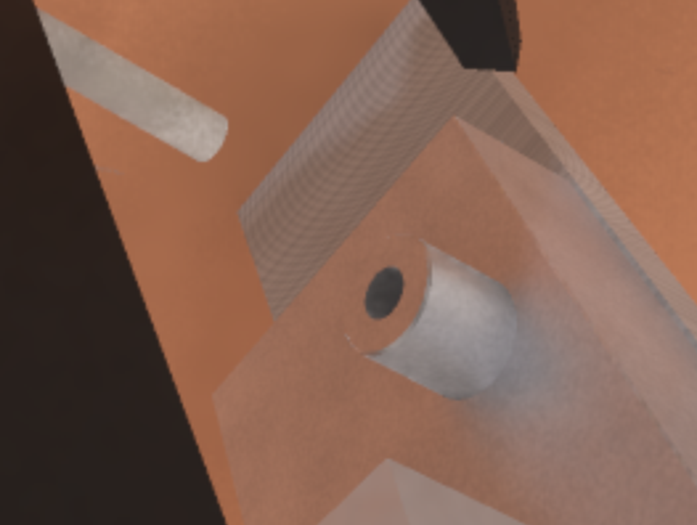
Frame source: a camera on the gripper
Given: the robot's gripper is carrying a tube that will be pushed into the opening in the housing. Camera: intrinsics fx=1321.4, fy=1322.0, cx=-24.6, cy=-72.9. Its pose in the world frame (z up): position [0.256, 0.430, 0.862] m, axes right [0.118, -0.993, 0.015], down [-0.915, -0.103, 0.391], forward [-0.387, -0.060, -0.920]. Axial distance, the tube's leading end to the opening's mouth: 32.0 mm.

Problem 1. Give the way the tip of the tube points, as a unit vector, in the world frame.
[-0.44, -0.90, 0.00]
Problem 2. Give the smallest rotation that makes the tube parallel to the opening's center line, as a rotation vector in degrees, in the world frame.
[0, 0, 2]
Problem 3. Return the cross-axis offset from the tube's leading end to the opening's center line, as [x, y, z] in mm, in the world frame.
[-6.5, 3.0, 0.5]
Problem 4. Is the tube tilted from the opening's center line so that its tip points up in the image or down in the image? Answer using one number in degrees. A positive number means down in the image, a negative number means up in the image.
+1.3
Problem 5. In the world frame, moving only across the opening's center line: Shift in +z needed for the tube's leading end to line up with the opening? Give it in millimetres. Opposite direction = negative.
+0.5
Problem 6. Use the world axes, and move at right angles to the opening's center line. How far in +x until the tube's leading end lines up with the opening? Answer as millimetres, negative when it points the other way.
-6.5
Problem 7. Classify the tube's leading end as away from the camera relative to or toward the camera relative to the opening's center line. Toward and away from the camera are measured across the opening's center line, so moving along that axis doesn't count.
Toward
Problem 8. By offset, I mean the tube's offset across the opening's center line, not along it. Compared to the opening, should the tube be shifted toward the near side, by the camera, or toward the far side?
Toward the far side, 2.5 mm.
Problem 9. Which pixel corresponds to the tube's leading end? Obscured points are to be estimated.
[211, 138]
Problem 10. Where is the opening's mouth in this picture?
[384, 292]
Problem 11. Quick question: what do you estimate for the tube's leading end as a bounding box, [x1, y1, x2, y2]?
[195, 115, 227, 162]
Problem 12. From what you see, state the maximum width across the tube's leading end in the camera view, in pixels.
52 px
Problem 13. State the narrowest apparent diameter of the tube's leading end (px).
23 px
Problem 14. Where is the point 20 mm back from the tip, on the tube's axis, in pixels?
[75, 60]
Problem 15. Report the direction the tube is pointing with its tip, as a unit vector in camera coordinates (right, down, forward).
[0.84, 0.50, 0.23]
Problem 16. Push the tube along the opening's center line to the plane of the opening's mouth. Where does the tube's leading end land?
[418, 250]
